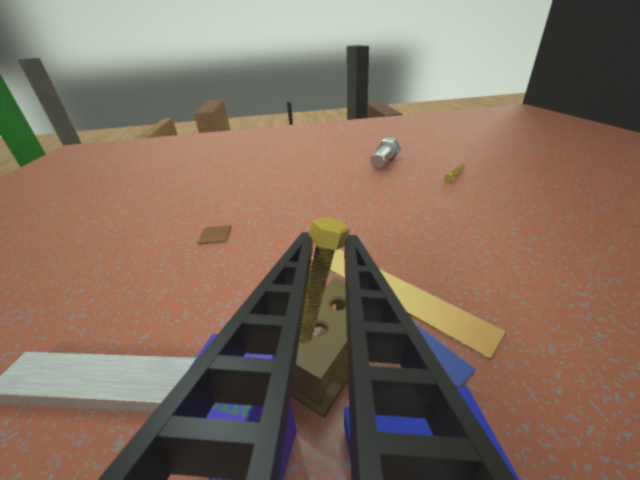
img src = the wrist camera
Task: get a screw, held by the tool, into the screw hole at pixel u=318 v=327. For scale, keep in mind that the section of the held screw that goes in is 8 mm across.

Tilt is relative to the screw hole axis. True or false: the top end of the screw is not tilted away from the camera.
False
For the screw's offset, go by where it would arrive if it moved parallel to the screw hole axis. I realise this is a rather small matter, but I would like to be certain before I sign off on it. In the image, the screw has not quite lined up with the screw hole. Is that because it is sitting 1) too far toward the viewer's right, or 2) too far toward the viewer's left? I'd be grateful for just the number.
2
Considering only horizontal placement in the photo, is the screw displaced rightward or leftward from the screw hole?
It's displaced leftward.
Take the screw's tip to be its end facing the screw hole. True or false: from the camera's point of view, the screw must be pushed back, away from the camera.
True
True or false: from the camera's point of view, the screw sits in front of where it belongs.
True
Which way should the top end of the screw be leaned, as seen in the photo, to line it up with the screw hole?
Left
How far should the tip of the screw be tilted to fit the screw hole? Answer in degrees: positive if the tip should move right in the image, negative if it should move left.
+17°
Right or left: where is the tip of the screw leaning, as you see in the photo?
left
